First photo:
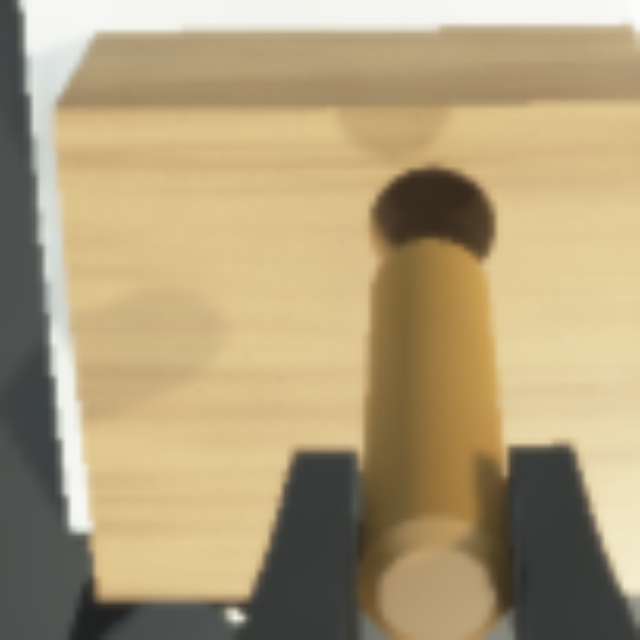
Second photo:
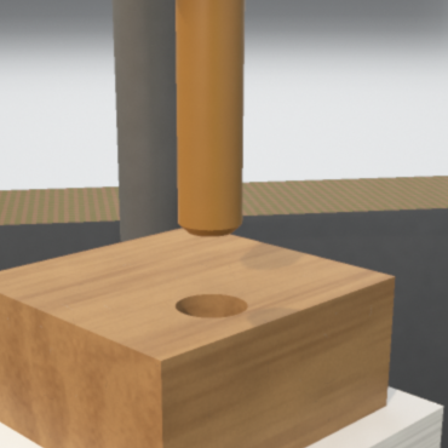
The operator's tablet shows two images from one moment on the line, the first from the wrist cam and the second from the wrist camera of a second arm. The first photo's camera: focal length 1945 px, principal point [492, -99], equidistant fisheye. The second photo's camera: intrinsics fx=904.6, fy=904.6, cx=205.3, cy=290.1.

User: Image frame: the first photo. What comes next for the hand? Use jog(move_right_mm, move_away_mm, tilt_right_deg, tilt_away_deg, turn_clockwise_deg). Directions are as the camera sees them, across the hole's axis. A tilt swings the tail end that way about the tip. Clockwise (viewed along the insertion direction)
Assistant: jog(0.4, -0.8, 0, 0, 0)
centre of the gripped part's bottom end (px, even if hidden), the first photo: [430, 287]
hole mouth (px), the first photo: [432, 227]
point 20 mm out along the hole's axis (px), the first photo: [433, 290]
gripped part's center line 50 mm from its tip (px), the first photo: [434, 495]
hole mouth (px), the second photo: [211, 305]
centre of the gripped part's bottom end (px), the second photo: [210, 230]
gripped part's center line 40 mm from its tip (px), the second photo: [210, 44]
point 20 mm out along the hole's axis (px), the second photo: [211, 219]
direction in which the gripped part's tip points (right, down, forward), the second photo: [0.00, 0.95, 0.32]
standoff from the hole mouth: 17.2 mm
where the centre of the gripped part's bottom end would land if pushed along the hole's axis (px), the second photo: [210, 304]
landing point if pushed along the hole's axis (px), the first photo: [429, 232]
